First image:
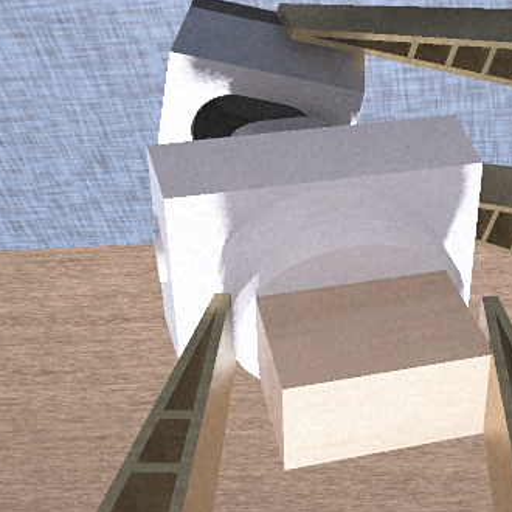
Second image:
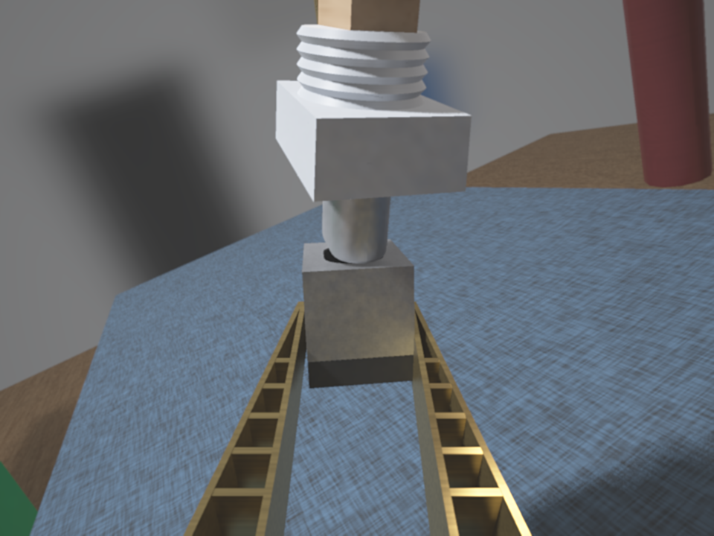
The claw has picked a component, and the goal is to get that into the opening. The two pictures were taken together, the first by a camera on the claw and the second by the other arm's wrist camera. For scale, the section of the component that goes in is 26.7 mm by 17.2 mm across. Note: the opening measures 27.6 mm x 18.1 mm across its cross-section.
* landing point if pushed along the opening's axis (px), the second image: (353, 257)
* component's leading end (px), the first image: (281, 152)
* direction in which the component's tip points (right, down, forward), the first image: [-0.27, -0.52, 0.81]

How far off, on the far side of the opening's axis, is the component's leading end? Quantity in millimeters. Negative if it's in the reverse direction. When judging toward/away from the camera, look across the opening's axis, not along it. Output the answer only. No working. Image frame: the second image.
-6

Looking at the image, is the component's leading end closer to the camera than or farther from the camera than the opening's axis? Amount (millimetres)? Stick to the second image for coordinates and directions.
6 mm closer

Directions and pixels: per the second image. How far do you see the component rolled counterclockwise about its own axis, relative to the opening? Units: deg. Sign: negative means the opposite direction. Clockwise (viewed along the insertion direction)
11

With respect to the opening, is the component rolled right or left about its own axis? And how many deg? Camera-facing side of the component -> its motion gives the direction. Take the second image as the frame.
11 degrees right
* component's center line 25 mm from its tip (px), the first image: (306, 212)
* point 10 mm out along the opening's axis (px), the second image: (351, 222)
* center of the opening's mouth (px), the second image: (352, 253)

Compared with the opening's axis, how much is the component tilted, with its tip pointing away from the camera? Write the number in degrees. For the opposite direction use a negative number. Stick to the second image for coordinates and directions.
15

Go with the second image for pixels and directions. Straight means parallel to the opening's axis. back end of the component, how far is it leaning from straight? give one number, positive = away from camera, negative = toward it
-15°
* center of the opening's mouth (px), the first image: (255, 138)

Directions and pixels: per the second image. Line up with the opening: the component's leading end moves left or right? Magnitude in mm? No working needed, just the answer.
0 mm
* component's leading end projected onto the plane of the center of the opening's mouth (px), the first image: (282, 143)
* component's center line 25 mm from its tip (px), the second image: (356, 165)
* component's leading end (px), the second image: (353, 244)
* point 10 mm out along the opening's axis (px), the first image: (251, 160)

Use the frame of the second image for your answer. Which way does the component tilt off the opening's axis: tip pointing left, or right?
left

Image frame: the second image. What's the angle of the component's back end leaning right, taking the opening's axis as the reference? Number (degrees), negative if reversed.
4

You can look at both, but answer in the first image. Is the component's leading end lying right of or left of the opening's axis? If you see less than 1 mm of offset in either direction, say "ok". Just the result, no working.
right

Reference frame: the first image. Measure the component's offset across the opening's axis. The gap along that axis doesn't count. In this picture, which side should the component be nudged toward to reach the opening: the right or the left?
It should be nudged toward the left.
